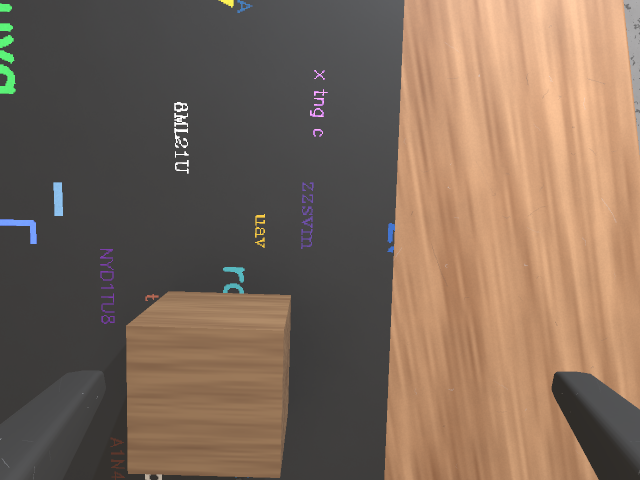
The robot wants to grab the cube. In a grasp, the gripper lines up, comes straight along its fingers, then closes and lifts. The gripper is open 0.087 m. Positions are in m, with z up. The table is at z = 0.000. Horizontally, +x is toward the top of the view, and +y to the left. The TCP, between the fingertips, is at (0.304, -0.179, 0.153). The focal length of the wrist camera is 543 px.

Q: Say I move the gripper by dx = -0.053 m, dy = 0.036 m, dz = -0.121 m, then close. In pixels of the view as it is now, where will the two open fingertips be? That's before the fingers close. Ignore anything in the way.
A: (136, 392) and (339, 392)

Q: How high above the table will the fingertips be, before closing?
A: 0.032 m

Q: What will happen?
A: It's held firmly, and lifts cleanly.
